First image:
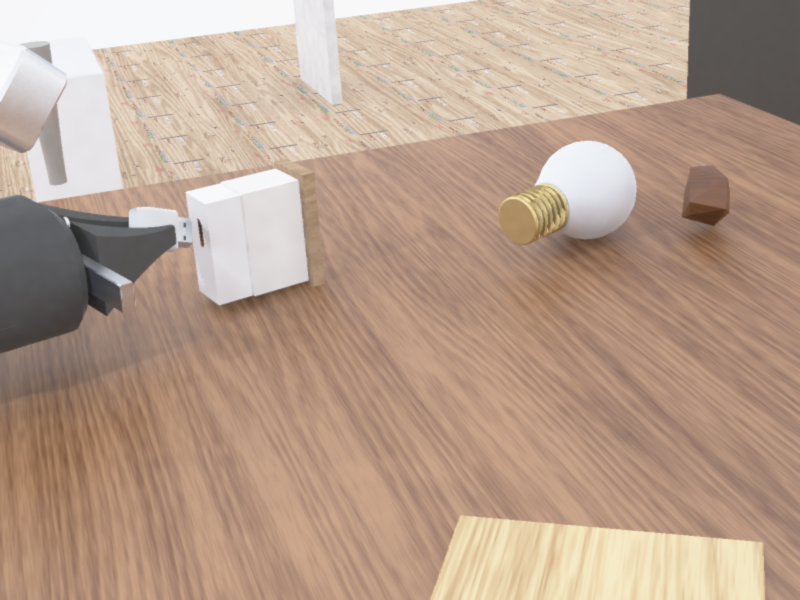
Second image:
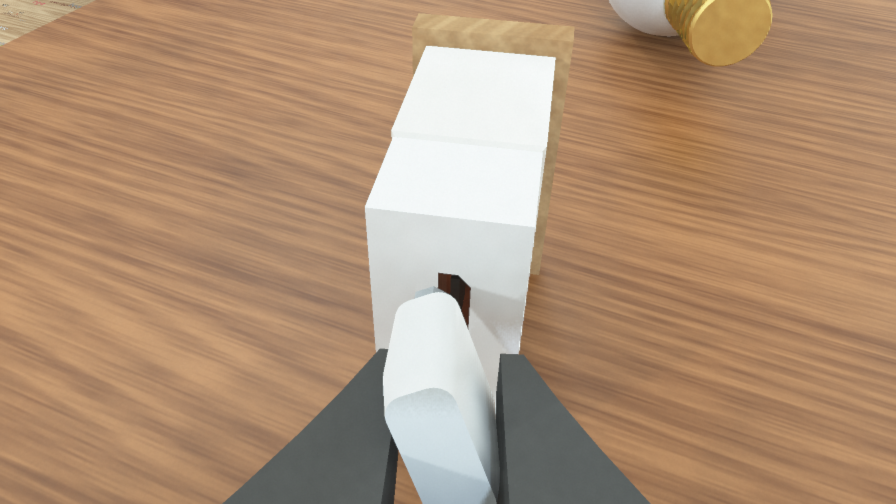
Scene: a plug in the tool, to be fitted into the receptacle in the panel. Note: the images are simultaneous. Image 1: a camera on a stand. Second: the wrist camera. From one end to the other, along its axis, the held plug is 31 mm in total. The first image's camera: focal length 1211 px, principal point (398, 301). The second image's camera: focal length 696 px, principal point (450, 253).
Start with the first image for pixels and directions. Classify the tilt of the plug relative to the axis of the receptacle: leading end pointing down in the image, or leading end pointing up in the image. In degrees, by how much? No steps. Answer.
Down, 18°

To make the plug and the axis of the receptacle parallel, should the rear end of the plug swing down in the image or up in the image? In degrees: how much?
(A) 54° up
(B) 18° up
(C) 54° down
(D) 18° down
D

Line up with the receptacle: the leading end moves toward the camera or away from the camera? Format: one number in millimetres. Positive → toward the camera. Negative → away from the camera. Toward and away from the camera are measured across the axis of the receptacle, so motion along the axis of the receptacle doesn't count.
-0.5

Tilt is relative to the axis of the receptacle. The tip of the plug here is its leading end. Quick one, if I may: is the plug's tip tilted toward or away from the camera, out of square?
Away

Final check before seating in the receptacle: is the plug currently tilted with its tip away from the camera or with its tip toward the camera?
It is tilted with its tip 15° away from the camera.

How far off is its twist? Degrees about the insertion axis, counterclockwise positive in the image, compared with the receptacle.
+23

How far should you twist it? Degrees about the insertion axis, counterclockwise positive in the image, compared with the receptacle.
-23
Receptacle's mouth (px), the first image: (201, 233)
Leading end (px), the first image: (189, 233)
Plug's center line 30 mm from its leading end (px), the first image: (134, 226)
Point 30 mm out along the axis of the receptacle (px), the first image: (141, 249)
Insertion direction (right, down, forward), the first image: [0.84, -0.27, 0.47]
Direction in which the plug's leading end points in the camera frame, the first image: [0.73, 0.06, 0.68]
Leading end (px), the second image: (447, 328)
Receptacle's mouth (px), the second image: (453, 309)
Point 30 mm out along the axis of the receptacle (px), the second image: (415, 489)
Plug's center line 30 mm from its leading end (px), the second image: (442, 457)
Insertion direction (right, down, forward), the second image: [0.16, -0.66, 0.74]
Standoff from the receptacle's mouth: 5.6 mm
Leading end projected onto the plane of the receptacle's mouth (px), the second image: (453, 301)
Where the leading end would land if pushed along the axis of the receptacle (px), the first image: (200, 230)

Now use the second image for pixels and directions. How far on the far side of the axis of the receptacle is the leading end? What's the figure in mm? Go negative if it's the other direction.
-1.6

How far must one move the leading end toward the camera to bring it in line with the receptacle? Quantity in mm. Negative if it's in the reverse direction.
-1.6
